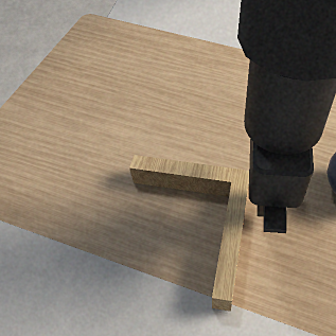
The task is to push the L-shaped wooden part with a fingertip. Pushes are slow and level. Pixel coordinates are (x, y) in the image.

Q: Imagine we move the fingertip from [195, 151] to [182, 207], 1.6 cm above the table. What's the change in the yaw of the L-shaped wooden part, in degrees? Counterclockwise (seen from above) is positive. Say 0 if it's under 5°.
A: 22
